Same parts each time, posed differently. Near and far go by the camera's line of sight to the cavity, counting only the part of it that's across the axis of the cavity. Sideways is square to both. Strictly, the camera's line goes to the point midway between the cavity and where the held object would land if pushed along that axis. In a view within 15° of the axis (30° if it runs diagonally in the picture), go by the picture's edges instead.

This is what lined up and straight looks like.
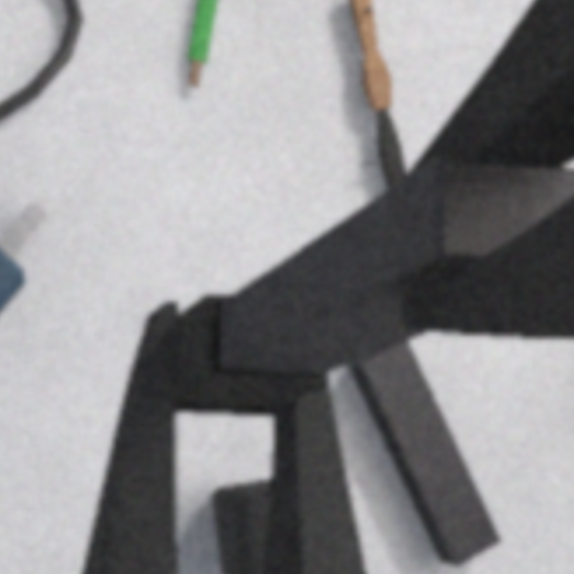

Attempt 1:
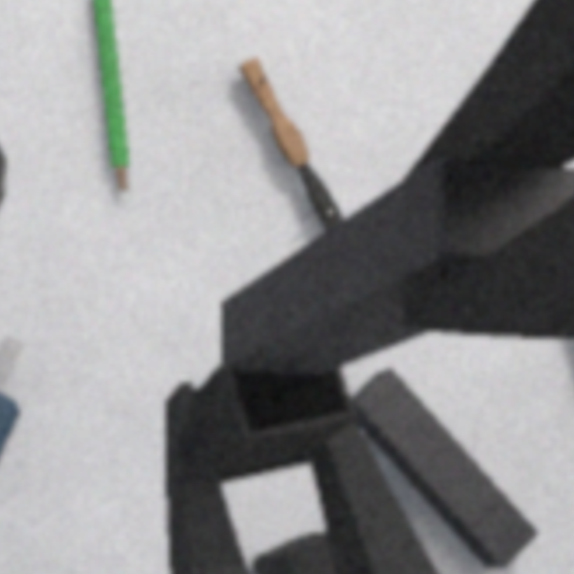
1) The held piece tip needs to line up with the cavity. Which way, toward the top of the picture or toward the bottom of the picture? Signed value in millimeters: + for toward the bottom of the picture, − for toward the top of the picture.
5.2

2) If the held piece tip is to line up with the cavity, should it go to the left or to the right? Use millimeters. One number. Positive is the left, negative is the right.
-6.3

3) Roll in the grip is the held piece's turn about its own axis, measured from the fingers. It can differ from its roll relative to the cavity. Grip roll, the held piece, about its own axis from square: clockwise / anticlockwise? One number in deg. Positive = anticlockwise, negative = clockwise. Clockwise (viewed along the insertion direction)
0

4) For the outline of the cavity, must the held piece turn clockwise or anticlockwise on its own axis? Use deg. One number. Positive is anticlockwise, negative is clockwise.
14
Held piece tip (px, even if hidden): [271, 338]
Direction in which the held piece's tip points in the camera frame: [-0.16, 0.12, 0.98]

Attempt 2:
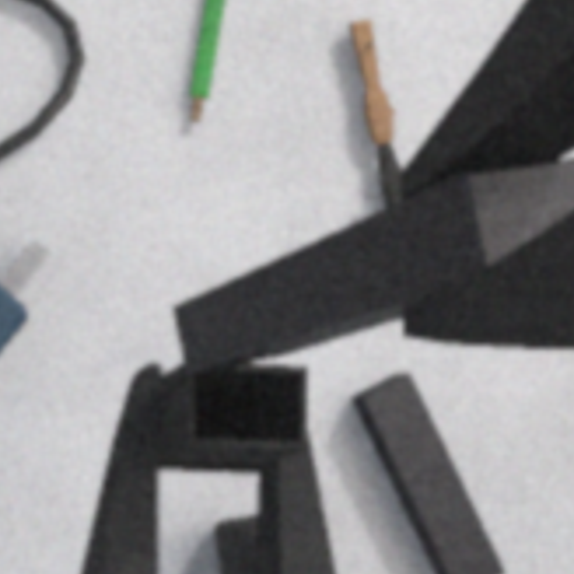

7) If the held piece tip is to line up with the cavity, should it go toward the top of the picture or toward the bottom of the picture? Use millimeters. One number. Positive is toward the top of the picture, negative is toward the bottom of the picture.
-11.9

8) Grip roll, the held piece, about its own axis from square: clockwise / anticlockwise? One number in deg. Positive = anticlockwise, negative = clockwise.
14

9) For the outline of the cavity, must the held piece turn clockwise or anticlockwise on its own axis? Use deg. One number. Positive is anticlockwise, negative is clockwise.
-14
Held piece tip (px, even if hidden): [225, 332]
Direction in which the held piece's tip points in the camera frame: [-0.31, 0.11, 0.95]

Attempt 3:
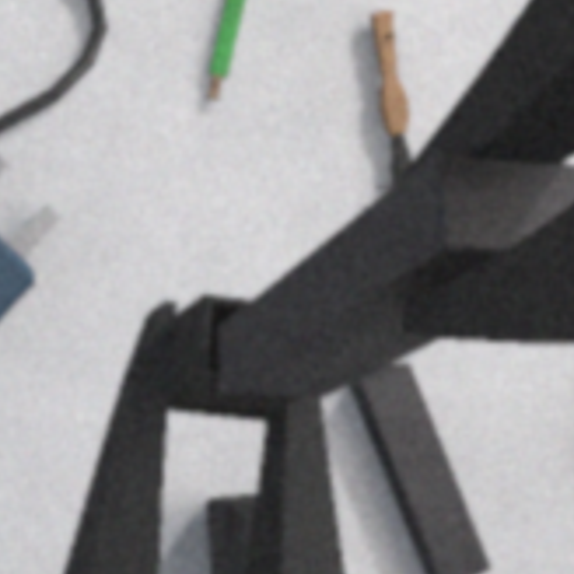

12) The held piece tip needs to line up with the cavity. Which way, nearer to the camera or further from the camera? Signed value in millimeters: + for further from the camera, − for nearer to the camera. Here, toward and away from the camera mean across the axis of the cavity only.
2.4

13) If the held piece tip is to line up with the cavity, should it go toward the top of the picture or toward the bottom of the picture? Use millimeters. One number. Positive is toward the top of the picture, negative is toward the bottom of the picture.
3.5

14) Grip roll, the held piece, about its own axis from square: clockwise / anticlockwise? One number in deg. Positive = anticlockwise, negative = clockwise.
0

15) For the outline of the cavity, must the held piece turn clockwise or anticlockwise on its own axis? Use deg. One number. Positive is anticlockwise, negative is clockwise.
-4
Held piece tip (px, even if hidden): [270, 362]
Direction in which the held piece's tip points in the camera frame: [-0.17, 0.18, 0.97]

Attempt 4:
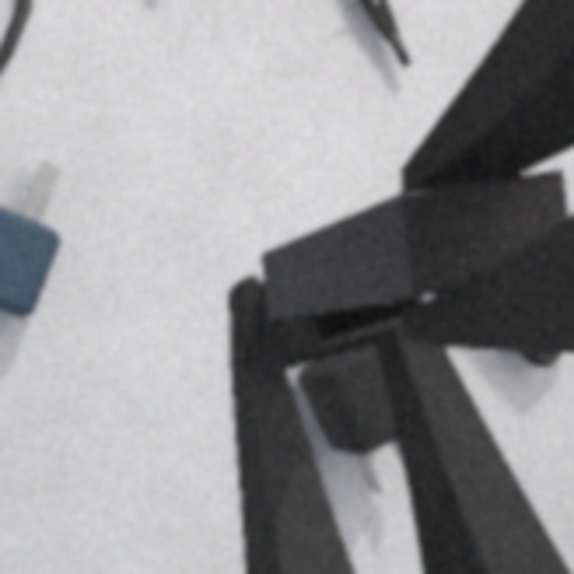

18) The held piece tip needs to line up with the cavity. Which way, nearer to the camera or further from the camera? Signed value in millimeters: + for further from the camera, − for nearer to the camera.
7.3

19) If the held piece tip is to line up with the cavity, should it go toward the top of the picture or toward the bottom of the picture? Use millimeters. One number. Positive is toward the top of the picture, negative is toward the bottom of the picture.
-4.9

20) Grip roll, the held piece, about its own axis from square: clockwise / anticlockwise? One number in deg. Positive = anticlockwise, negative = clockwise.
10

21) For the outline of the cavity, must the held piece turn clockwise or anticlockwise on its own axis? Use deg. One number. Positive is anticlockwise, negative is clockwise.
8
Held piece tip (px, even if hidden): [316, 279]
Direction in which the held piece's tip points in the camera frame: [-0.02, -0.04, 1.00]

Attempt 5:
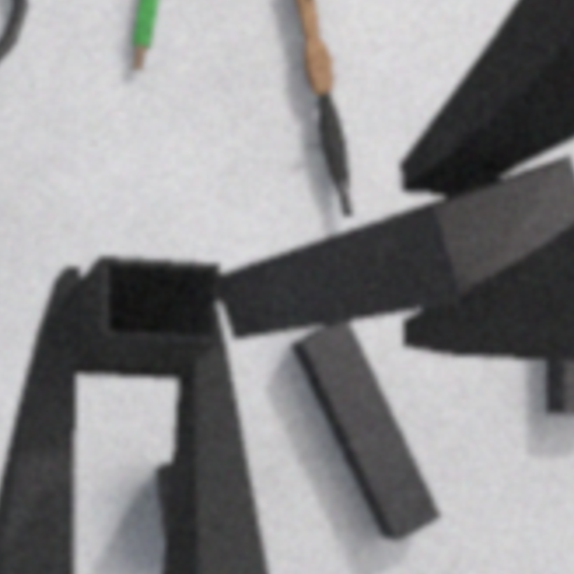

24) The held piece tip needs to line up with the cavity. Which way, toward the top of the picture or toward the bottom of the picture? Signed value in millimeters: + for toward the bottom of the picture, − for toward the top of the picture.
-0.4

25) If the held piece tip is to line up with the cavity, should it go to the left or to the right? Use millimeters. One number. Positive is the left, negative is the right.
15.1

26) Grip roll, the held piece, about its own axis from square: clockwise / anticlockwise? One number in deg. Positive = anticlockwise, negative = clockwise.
22

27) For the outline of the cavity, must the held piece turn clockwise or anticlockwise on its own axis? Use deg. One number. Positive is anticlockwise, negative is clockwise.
-22
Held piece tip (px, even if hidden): [270, 291]
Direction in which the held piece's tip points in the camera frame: [-0.16, -0.01, 0.99]

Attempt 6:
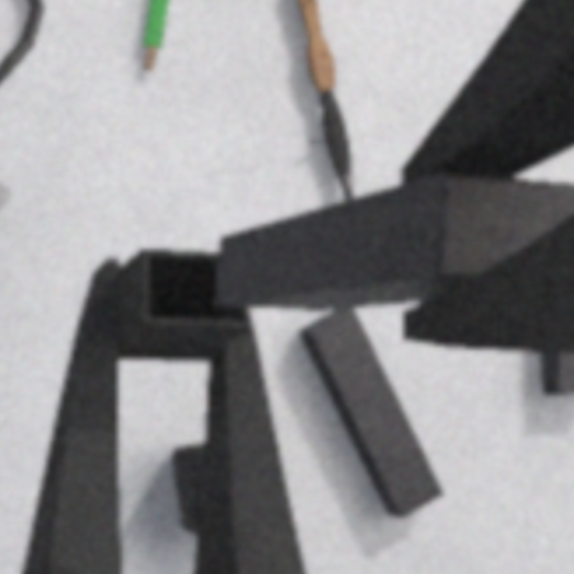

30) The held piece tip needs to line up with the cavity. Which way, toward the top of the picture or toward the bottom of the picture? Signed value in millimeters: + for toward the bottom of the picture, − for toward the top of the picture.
-3.6

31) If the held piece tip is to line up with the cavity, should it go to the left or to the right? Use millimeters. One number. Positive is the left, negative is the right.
3.3

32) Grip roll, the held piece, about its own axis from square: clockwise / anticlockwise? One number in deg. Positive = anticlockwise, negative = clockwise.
0

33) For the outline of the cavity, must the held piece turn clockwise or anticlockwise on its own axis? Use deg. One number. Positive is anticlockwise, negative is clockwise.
1
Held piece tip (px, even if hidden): [268, 274]
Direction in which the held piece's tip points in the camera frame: [-0.17, -0.05, 0.98]
